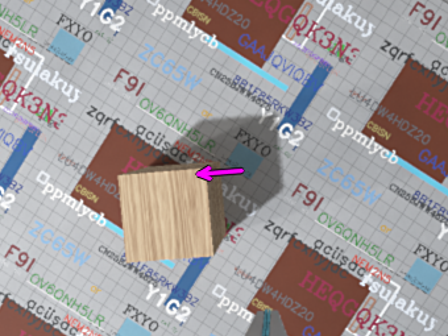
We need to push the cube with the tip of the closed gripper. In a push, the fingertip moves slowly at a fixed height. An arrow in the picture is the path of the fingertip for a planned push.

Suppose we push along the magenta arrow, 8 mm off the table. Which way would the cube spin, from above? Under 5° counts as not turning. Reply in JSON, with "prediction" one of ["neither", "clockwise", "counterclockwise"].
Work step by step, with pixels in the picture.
The push goes from (241, 170) to (199, 174).
In the picture, it goes mostly left.
The center of mass is at (177, 207). Projected to the push's height, it's at (184, 202).
The push's line passes above the center of mass.
Pushing left, above the center of mass, turns it counterclockwise.
Answer: {"prediction": "counterclockwise"}
